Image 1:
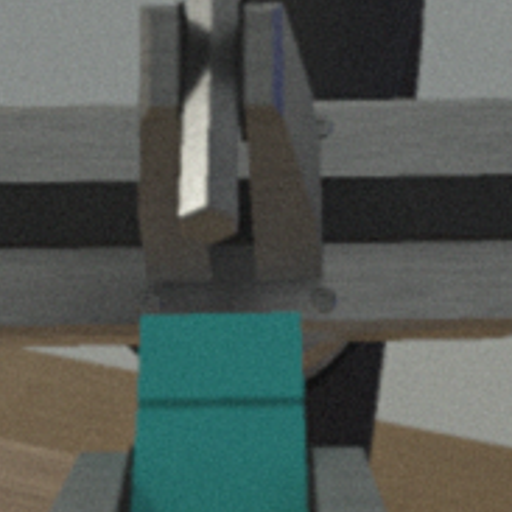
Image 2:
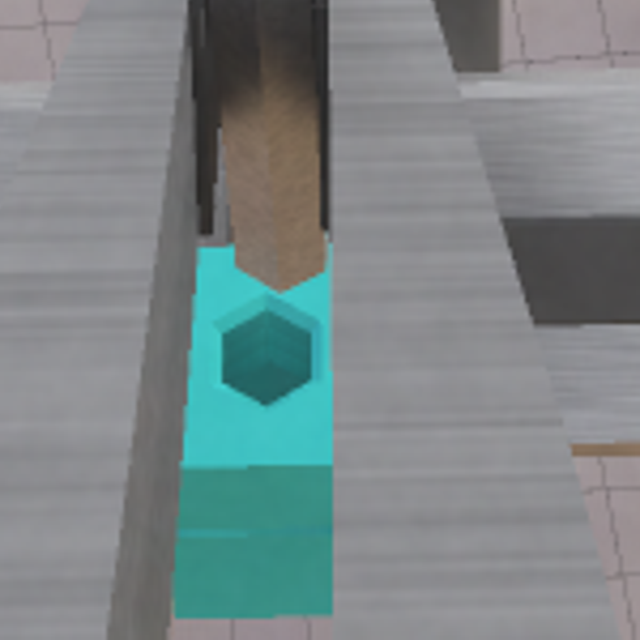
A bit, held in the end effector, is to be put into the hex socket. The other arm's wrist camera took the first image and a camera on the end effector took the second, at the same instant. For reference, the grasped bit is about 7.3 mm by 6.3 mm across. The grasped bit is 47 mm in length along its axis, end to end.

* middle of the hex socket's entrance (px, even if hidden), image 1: (223, 359)
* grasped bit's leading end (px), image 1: (208, 227)
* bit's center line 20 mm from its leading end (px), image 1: (212, 98)
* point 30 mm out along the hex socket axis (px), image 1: (224, 140)
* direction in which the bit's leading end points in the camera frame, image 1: [0.00, 0.74, -0.68]
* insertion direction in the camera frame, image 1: [0.01, 0.75, -0.67]
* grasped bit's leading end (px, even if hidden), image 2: (283, 248)
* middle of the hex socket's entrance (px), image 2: (265, 351)
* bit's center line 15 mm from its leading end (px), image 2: (273, 128)
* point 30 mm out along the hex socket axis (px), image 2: (249, 125)
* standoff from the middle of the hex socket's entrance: 19.5 mm
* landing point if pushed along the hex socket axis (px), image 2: (291, 388)
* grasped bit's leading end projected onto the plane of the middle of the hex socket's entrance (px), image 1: (206, 374)
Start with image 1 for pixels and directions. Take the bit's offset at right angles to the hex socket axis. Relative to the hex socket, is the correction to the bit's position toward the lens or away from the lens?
Toward the lens
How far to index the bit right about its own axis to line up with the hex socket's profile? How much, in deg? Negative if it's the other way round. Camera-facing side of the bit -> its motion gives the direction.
3.3
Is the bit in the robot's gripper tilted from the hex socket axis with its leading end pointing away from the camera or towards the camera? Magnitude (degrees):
0.8° towards
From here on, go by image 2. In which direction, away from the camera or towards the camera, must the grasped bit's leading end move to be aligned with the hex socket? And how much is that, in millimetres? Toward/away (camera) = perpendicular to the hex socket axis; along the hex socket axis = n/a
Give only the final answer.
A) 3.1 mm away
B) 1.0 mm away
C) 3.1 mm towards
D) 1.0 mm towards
A
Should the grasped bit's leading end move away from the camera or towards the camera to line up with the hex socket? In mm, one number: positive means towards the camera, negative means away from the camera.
-3.1
